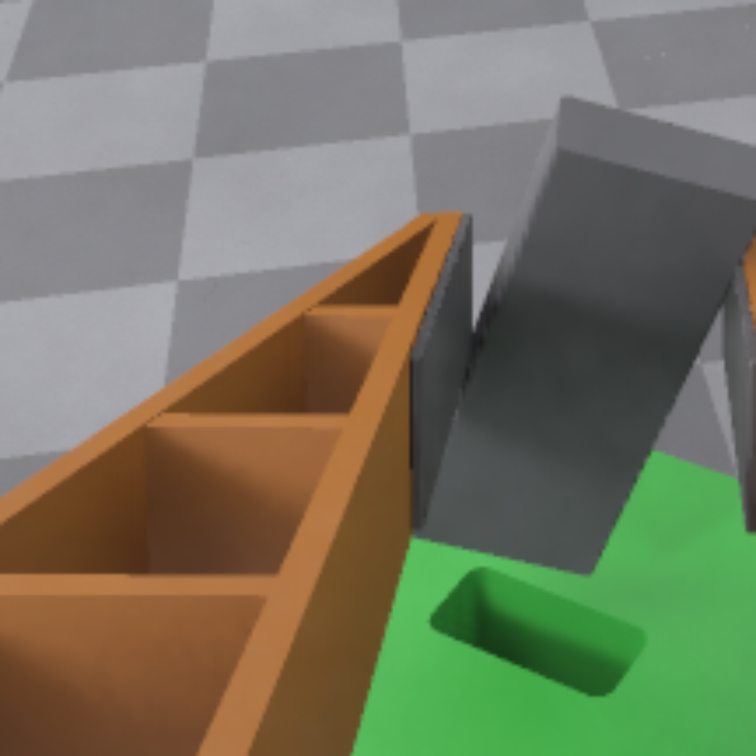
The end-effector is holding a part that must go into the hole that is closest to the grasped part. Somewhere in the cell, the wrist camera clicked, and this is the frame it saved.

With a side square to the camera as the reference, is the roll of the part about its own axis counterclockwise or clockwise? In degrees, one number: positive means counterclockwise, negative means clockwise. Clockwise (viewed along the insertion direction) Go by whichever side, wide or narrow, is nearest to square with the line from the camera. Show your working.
Across its tip, its midline runs from (411, 506) to (594, 548)
Square to the camera, that would run from (417, 489) to (590, 566)
So it's rolled about 14° counterclockwise
Final answer: 14
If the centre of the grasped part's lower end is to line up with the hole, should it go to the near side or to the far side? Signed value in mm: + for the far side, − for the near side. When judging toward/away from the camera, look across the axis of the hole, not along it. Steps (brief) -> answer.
Tip at (503, 527), hole at (537, 629)
Gap along the axis ≈ 10.1 mm
Pushed straight in, it lands at (510, 605)
Its miss has a component of 26.5 px to the far side
Scale that way ≈ 7.53 px/mm
Offset = 26.5 / 7.53 = 3.5 mm
Final answer: -3.5
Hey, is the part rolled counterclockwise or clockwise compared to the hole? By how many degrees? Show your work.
Across its tip, its midline runs from (411, 506) to (594, 548)
Matched to the hole, that would run from (429, 472) to (580, 584)
So it's rolled about 29° counterclockwise
Final answer: counterclockwise, 29 degrees
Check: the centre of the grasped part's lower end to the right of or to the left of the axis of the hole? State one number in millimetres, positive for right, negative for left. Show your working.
Tip at (503, 527), hole at (537, 629)
Gap along the axis ≈ 10.1 mm
Pushed straight in, it lands at (510, 605)
Its miss has a component of 24.9 px left
Scale that way ≈ 10.14 px/mm
Offset = 24.9 / 10.14 = 2.5 mm
Final answer: -2.5
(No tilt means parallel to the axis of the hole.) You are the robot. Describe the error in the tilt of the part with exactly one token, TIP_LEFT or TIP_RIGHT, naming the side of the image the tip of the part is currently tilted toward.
TIP_LEFT
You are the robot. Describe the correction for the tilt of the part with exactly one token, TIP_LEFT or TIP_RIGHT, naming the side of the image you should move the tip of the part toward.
TIP_RIGHT
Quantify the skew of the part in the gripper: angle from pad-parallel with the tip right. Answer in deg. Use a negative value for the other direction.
-17
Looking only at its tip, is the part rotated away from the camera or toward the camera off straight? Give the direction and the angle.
Away from the camera, 12°
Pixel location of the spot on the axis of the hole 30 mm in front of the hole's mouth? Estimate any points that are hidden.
(518, 382)
